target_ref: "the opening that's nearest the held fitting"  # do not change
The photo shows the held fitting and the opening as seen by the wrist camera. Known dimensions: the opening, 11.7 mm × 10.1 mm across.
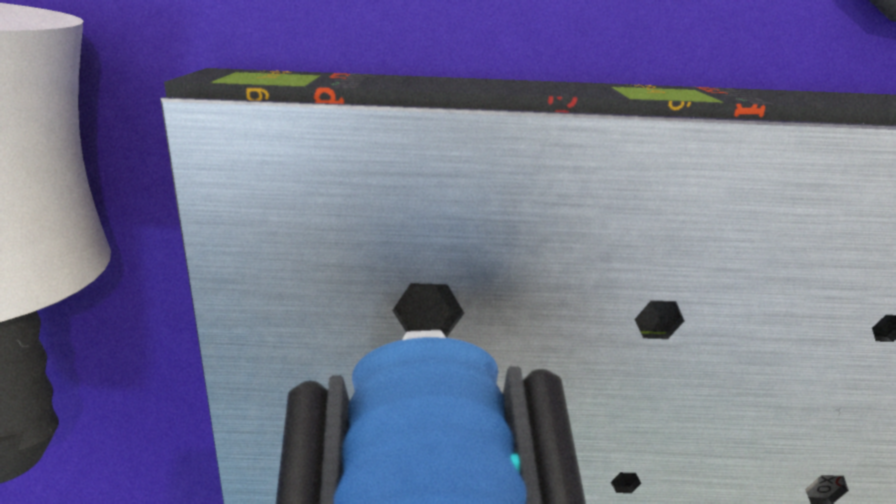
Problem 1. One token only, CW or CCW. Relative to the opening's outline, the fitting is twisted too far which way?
CCW

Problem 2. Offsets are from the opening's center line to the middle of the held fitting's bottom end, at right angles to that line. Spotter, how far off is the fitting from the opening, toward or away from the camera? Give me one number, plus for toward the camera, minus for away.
-3.3 mm

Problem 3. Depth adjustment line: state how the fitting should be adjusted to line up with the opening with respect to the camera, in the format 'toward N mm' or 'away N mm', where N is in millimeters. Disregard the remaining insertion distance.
toward 3.3 mm

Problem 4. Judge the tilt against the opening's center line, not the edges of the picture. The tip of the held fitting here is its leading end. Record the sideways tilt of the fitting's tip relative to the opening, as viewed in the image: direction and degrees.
Left, 4°

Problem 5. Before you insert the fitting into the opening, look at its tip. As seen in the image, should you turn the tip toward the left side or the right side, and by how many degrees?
The right side, 4 degrees
